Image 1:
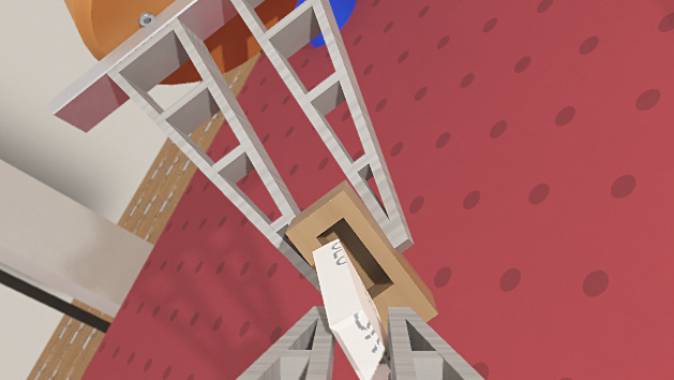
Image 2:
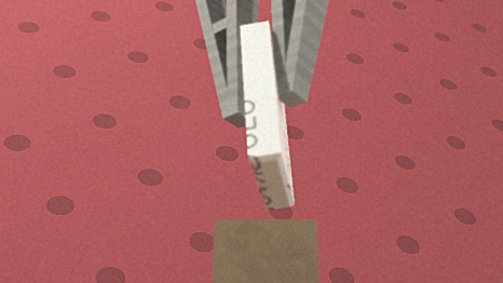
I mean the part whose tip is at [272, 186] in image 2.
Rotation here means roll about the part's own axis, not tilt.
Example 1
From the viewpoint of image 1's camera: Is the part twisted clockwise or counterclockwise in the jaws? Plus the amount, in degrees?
27° counterclockwise
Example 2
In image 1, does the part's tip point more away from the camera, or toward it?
away
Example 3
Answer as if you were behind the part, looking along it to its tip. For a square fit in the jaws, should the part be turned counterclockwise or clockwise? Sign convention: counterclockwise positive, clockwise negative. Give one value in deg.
-27
